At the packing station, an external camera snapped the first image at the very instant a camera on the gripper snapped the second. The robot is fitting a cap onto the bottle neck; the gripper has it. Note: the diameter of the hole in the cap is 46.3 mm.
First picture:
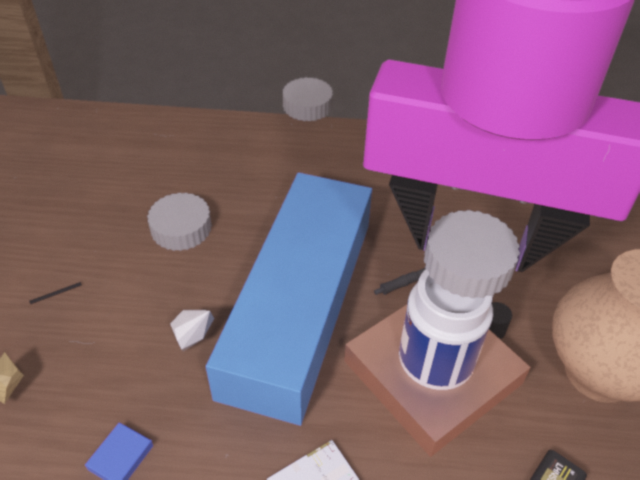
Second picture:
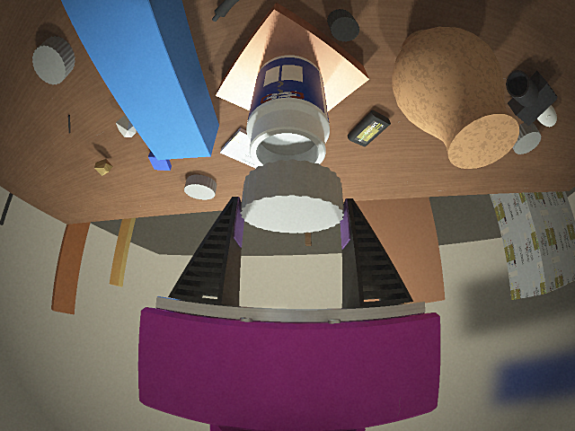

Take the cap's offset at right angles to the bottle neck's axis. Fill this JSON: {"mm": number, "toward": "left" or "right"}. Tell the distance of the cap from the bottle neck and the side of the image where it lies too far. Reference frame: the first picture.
{"mm": 3, "toward": "right"}

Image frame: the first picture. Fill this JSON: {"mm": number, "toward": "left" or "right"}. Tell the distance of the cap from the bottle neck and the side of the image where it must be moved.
{"mm": 3, "toward": "left"}

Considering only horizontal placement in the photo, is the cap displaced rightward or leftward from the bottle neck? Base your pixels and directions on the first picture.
It's displaced rightward.

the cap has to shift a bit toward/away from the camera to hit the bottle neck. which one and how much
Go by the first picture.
toward, 2 mm

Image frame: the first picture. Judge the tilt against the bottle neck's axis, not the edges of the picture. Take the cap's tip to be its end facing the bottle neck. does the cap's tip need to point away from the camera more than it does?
no
